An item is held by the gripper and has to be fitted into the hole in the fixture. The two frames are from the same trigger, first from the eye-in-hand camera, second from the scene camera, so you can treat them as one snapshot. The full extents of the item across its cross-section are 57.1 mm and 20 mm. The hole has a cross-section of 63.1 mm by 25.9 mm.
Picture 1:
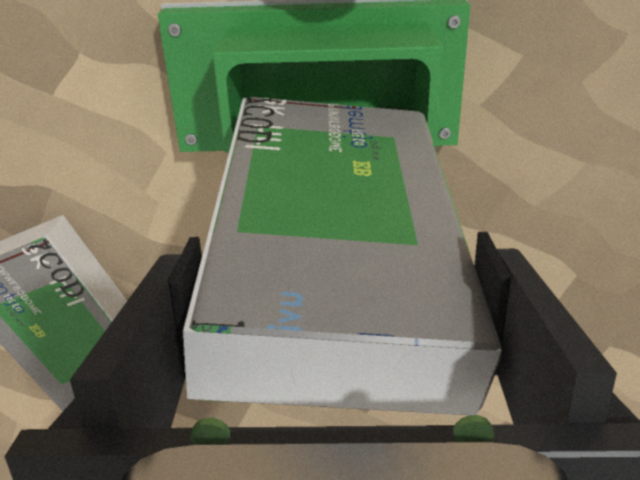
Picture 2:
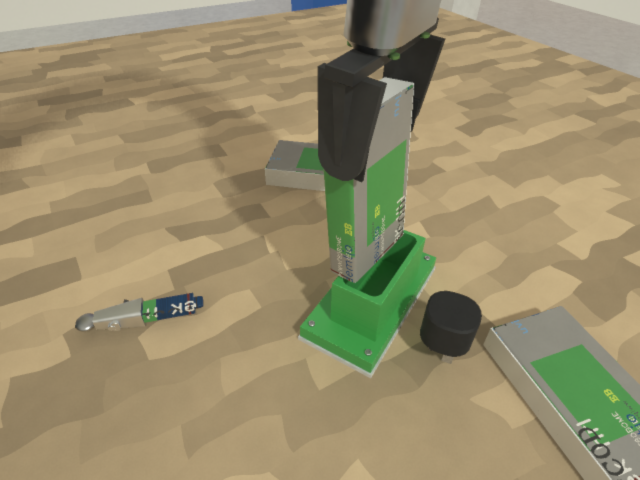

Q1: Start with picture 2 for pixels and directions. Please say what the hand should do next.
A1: Swing the item's rear end 5° right, pivoting on its tip. Roll it 7° counterclockwise, as seen from its rear end. Shift the item 9.0 mm right and 2.5 mm toward the camera. Then push it straight in.

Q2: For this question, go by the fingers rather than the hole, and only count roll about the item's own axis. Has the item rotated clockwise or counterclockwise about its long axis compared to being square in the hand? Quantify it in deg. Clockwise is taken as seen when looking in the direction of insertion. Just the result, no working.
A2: 7° clockwise

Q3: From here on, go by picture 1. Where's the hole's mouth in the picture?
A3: (328, 102)

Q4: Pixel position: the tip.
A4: (332, 132)

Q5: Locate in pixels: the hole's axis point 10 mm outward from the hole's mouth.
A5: (328, 113)

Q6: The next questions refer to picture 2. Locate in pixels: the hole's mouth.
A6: (381, 258)

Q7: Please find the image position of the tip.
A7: (368, 252)

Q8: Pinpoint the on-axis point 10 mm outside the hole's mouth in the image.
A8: (383, 247)

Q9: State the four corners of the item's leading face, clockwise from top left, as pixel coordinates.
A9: (330, 271), (380, 225), (403, 234), (354, 283)

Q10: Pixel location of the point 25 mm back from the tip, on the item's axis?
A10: (368, 221)

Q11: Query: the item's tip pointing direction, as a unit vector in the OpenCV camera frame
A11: [0.07, 0.77, 0.63]

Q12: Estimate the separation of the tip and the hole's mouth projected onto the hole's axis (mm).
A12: 2.0

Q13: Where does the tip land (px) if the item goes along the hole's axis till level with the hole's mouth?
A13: (368, 254)

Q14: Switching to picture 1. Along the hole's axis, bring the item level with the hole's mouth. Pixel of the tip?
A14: (332, 130)

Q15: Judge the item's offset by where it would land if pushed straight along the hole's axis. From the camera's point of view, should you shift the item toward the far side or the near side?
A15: The near side

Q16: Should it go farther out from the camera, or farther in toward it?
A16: Farther in toward the camera, 9.3 mm.
